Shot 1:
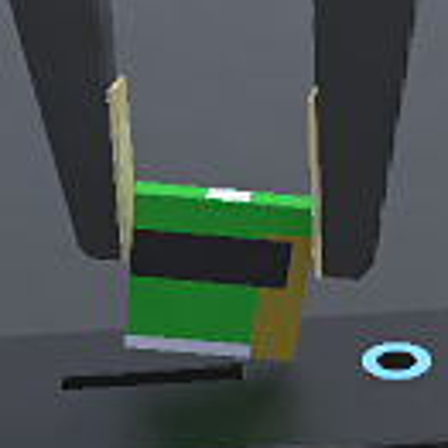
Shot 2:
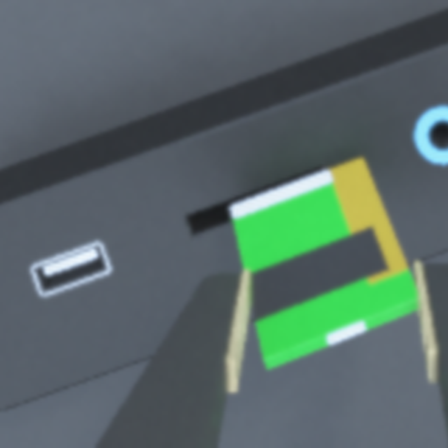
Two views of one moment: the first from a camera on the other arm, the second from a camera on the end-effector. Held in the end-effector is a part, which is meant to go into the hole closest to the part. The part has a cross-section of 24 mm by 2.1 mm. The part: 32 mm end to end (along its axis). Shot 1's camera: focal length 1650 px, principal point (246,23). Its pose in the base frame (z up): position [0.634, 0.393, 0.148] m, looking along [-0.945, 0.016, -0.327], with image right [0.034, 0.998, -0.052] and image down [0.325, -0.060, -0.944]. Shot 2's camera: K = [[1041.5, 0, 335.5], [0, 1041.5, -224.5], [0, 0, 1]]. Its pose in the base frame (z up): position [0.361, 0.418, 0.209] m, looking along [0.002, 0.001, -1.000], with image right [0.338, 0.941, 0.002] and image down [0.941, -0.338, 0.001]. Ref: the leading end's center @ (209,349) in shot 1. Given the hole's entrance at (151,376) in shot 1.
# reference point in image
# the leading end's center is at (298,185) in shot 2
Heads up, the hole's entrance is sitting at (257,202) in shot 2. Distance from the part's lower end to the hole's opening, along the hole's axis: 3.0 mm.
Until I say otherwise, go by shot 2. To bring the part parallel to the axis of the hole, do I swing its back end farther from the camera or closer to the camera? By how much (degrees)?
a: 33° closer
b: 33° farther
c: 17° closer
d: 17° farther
c
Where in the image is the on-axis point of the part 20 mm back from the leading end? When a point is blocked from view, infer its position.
(325,271)
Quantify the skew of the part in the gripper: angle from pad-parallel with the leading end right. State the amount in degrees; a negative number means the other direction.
-13
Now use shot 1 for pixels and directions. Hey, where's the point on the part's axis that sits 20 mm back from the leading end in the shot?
(220,256)
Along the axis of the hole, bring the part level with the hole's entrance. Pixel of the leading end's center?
(210,367)
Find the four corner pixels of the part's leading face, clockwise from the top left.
(125,336), (293,350), (292,362), (124,347)
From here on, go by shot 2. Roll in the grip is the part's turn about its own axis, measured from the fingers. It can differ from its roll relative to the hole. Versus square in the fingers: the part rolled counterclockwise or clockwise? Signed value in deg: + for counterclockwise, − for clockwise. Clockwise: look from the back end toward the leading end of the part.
11
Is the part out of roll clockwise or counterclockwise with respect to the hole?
clockwise
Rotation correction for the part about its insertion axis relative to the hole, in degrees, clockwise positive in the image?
-4
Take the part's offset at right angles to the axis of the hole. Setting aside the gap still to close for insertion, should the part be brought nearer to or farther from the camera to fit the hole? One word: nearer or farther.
farther
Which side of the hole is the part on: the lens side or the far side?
the lens side
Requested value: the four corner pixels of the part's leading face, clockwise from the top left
(230,206), (362,156), (365,166), (234,215)
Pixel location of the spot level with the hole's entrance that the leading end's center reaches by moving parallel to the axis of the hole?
(299,179)
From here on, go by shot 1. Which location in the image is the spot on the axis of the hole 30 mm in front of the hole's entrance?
(136,184)
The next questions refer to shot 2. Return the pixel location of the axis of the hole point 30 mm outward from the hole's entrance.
(242,285)
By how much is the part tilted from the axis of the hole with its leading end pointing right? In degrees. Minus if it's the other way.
-16
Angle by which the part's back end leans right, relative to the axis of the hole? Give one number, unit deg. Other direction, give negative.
16
